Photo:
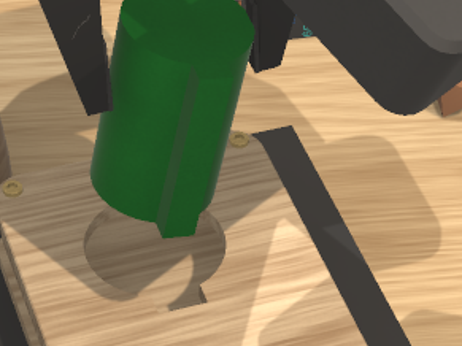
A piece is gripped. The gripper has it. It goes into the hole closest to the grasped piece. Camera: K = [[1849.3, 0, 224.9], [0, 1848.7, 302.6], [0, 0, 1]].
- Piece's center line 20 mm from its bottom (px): [166, 115]
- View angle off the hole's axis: 44 degrees
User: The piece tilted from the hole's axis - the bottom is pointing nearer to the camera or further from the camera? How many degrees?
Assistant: 2 degrees nearer
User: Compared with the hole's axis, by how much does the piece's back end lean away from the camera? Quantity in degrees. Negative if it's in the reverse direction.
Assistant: 2
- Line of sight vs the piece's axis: 49 degrees
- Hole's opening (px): [154, 243]
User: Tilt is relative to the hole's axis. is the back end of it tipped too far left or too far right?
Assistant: right
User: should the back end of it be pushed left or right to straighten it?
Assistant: left
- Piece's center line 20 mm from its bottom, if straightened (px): [152, 116]
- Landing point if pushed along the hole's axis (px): [152, 220]
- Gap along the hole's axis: 14.0 mm
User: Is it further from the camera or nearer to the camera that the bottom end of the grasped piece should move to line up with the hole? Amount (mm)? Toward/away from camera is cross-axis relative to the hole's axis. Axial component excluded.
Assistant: 7.8 mm nearer
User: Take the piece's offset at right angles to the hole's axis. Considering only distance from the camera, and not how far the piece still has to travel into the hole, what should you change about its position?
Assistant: Move it closer to the camera
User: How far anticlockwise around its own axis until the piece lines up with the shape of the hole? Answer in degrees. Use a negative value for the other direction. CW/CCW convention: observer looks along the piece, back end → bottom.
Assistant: 0
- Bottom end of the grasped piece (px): [152, 179]
